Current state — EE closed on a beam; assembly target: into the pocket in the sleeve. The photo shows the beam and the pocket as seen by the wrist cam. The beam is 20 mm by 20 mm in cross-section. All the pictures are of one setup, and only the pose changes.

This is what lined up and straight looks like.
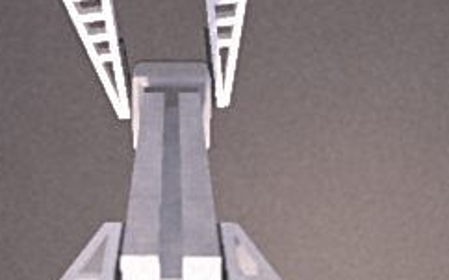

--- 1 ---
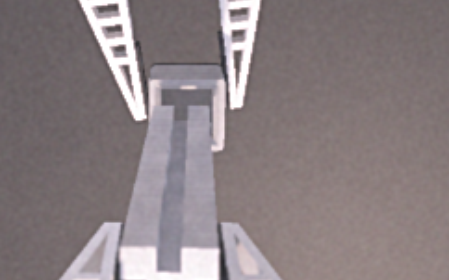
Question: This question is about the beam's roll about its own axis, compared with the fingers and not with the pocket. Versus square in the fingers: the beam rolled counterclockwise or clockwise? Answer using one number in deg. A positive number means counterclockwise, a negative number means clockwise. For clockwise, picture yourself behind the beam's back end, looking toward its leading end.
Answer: 0
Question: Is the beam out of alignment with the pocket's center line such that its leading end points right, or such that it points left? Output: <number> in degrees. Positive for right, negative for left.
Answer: +2
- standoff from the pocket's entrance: 12.2 mm

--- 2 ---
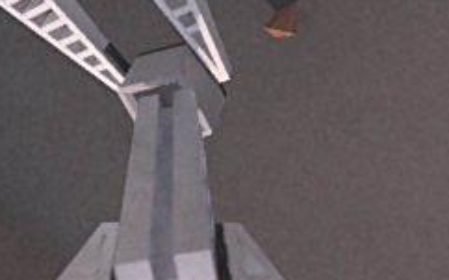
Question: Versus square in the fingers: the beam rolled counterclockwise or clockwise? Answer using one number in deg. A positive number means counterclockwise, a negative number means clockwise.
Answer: +11
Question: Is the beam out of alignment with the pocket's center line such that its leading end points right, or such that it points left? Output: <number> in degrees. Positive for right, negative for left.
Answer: -8
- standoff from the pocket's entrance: 7.1 mm

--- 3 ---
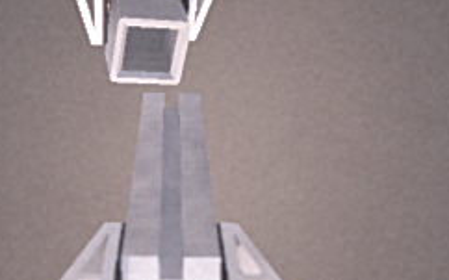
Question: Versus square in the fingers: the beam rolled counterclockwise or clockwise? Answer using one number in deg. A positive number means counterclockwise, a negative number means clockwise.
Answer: 0
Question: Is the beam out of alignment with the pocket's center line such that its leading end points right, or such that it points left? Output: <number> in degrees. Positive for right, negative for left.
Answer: +6
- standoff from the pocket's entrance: 32.9 mm

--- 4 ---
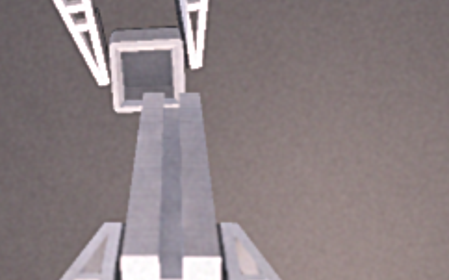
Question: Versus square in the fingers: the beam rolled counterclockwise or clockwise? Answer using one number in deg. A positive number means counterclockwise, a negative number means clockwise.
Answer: 0
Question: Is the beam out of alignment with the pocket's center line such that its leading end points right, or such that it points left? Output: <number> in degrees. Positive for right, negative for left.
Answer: +3
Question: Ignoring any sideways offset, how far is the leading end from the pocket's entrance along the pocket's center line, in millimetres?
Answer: Hard to tell from this far: probably 18 to 46 mm. A closer look would settle it.

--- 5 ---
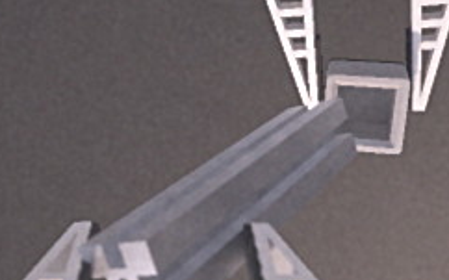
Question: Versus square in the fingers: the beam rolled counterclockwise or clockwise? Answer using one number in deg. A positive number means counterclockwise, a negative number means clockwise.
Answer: +22
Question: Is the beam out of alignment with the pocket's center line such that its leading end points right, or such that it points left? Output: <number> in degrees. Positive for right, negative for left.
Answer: +19
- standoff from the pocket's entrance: 19.9 mm

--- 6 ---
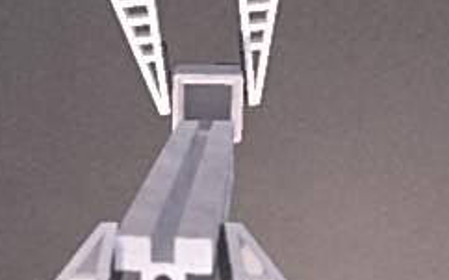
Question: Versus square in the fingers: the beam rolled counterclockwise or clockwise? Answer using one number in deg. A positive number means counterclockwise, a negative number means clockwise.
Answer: +1
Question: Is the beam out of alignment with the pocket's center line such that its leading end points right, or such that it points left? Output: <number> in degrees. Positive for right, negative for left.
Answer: +4
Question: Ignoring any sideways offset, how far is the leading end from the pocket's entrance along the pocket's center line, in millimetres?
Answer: Hard to tell from this far: probably 26 to 55 mm. A closer look would settle it.
